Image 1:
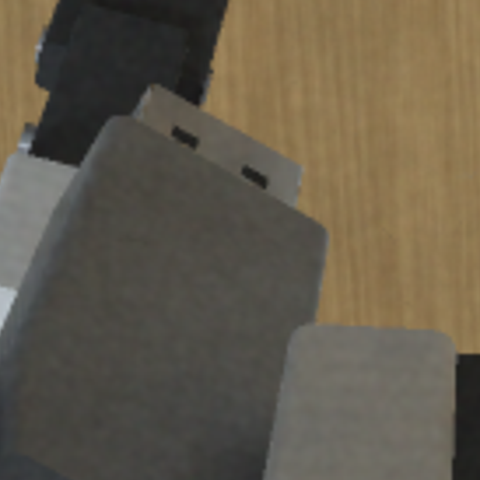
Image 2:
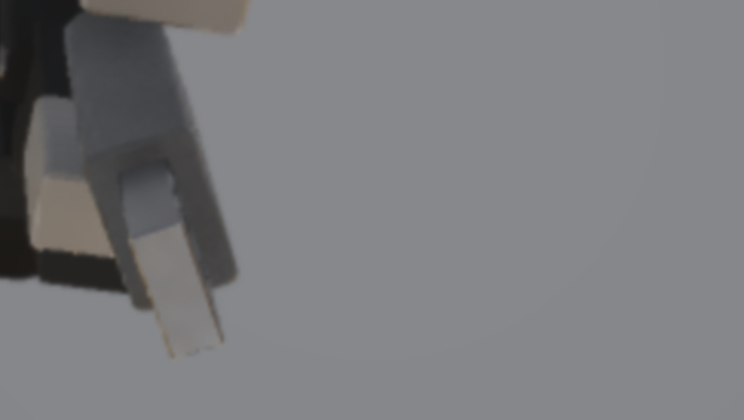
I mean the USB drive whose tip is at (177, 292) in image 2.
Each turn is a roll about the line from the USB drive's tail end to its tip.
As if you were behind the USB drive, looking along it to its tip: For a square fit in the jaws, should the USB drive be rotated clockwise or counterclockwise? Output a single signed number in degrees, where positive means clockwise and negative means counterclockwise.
-29.3
